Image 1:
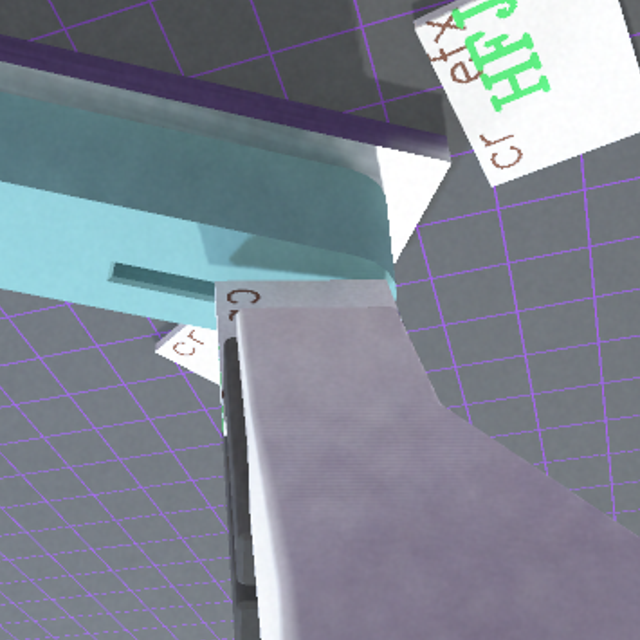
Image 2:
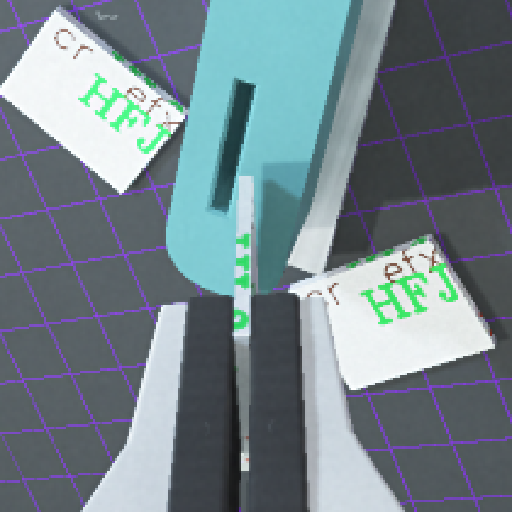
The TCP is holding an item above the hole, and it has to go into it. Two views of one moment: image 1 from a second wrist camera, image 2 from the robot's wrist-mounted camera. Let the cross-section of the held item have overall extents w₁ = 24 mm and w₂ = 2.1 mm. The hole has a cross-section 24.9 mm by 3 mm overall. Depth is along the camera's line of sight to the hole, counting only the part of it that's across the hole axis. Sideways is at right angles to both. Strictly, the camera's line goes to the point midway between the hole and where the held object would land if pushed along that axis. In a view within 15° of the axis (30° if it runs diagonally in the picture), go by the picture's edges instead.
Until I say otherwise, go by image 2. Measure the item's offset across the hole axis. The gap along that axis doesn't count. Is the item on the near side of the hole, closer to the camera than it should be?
No
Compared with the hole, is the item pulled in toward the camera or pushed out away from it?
Pushed out
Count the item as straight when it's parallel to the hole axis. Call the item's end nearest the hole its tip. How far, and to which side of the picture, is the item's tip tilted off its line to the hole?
17° to the left
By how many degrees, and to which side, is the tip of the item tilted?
17° to the left
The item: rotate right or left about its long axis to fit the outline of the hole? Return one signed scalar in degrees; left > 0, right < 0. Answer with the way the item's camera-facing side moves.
-13
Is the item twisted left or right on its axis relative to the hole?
Left
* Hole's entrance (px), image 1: [197, 289]
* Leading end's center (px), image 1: [299, 285]
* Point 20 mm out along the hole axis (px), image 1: [188, 401]
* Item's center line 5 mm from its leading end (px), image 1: [303, 304]
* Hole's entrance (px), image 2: [231, 150]
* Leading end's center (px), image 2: [249, 235]
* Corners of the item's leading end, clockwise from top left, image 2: [239, 174], [252, 174], [259, 293], [246, 293]
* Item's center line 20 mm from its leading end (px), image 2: [247, 333]
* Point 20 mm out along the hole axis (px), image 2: [184, 226]
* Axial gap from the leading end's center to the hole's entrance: 1.3 mm
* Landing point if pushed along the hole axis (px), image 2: [252, 230]
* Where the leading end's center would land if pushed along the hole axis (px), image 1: [299, 279]
